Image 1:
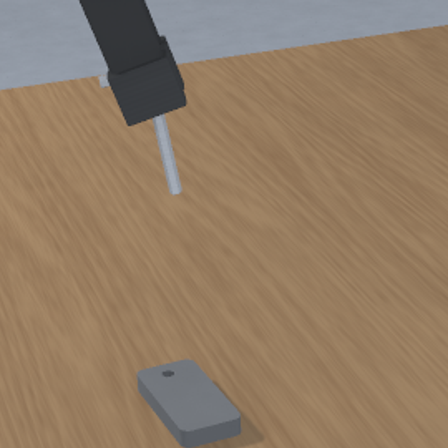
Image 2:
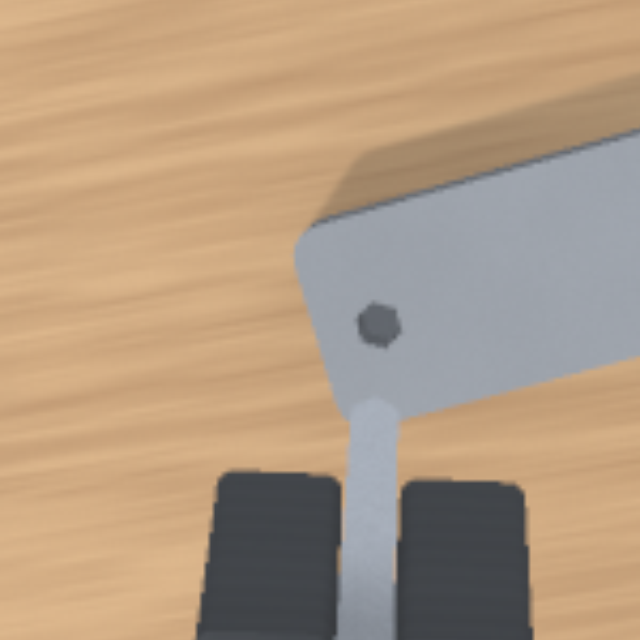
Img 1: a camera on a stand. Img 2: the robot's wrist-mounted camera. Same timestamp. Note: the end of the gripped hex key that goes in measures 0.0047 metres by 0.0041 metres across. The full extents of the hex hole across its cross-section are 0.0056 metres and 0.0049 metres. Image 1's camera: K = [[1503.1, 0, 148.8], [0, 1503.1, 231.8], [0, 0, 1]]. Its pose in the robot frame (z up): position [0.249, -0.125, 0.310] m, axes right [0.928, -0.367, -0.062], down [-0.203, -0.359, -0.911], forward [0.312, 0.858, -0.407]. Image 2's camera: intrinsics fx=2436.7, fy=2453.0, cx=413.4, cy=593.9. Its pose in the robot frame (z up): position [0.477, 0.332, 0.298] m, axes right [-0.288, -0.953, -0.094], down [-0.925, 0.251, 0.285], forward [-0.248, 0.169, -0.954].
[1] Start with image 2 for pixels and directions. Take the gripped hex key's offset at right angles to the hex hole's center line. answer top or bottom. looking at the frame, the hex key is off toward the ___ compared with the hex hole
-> top
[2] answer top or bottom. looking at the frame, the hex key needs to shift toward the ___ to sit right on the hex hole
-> bottom
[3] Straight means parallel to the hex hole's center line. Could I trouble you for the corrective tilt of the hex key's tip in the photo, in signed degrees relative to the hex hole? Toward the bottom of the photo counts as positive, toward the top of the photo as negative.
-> +9°
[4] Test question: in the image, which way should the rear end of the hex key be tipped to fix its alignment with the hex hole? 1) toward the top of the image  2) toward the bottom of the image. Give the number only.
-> 1
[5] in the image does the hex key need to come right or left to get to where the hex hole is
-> left
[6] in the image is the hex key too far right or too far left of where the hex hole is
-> too far right
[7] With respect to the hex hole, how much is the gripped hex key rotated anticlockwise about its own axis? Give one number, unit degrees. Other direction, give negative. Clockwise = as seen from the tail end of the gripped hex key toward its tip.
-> -19
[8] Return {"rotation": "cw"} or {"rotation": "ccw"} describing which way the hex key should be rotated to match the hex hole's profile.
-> {"rotation": "ccw"}
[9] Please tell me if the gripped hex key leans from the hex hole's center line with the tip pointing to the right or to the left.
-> Left
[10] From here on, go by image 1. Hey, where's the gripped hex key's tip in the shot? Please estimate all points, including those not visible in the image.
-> [176, 192]
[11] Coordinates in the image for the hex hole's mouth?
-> [168, 373]
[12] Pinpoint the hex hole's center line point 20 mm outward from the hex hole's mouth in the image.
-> [165, 330]
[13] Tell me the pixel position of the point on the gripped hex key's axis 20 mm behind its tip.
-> [165, 146]
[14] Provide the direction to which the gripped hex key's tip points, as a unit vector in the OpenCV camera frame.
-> [0.21, 0.84, 0.49]
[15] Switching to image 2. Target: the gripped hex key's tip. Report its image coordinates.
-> [374, 420]
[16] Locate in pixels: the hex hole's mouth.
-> [379, 325]
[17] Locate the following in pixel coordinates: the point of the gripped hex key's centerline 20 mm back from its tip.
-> [370, 513]
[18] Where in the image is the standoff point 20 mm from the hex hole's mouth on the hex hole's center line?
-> [360, 357]
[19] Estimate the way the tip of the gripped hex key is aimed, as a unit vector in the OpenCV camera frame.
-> [0.00, -0.43, 0.90]
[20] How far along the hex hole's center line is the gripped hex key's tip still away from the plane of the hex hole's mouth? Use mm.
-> 83 mm
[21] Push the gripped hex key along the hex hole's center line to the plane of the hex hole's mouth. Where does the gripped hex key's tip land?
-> [450, 268]
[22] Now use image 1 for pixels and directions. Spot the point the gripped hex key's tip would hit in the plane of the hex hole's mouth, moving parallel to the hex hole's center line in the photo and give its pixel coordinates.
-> [187, 382]
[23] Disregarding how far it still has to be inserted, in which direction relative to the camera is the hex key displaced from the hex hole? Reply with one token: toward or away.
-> toward
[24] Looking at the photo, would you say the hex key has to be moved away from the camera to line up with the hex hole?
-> Yes
